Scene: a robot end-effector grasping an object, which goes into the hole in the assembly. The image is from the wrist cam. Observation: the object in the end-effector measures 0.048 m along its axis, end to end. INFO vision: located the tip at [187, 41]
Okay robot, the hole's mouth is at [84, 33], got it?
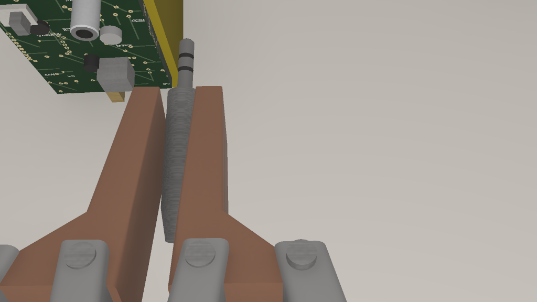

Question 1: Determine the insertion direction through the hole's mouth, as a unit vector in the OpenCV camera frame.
[-0.06, -0.94, 0.34]

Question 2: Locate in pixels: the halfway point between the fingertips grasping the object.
[182, 117]

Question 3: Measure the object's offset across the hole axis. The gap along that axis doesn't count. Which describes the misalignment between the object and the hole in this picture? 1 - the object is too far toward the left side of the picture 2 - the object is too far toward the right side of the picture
2

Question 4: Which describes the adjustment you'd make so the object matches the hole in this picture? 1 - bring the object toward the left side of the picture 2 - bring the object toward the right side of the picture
1

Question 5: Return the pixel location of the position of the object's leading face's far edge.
[186, 43]

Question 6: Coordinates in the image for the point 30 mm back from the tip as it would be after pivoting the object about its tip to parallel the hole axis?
[187, 159]

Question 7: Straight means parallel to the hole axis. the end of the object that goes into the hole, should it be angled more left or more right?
left

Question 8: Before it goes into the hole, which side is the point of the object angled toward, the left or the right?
It's angled toward the right.

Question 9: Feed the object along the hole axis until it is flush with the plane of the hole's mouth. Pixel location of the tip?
[187, 29]

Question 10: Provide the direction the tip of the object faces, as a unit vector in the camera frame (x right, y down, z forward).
[-0.01, -0.94, 0.34]

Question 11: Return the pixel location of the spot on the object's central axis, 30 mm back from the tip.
[181, 159]
